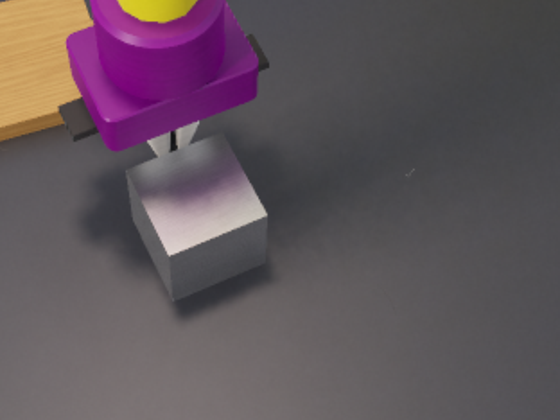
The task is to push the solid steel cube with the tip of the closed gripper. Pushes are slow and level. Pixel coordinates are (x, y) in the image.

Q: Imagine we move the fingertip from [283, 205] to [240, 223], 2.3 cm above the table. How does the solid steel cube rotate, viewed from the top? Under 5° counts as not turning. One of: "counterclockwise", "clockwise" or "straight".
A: clockwise
